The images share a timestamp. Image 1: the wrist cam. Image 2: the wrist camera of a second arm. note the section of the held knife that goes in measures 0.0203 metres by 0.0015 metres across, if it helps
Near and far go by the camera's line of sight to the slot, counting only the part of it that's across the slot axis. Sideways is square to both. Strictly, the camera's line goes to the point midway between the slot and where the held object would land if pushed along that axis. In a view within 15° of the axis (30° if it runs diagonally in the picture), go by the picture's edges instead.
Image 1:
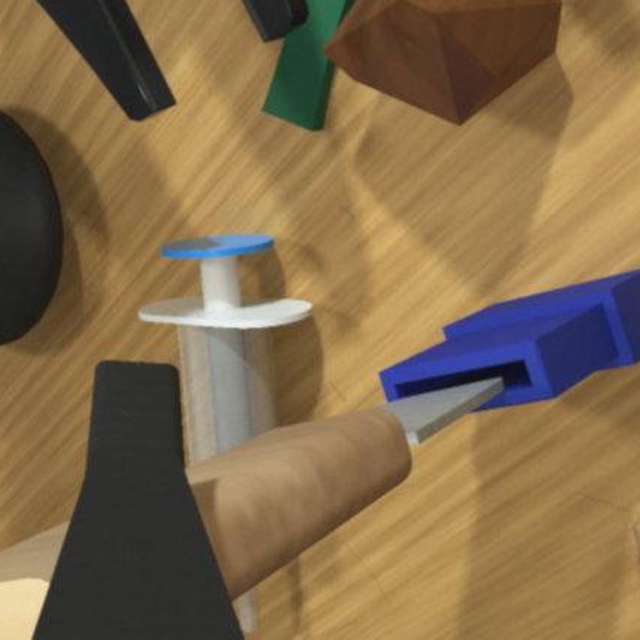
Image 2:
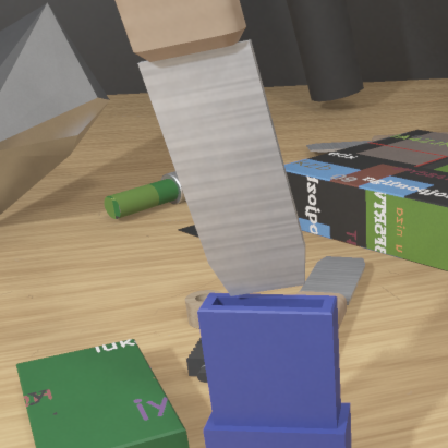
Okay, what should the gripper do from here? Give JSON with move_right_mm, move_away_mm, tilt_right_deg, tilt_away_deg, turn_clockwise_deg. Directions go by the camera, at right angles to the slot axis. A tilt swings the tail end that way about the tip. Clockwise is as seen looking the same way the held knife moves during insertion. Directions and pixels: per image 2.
{"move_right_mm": -0.1, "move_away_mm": 0.0, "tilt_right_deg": 11, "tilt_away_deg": 1, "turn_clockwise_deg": 0}
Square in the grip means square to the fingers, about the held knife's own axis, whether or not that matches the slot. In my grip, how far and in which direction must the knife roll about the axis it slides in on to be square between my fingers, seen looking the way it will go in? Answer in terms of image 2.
30° clockwise
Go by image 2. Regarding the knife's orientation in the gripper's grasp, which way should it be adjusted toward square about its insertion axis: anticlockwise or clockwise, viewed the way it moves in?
Clockwise
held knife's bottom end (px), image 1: (451, 390)
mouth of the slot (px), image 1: (460, 385)
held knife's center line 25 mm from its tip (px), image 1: (397, 420)
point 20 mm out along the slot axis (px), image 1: (398, 420)
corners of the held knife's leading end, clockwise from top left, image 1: (403, 398), (501, 377), (503, 382), (404, 402)
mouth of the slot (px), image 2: (268, 302)
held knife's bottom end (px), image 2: (267, 289)
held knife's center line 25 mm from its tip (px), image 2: (231, 172)
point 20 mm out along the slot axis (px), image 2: (260, 208)
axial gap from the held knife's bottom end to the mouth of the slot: 2.8 mm
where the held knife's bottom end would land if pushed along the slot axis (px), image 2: (268, 302)
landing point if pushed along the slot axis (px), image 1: (460, 385)
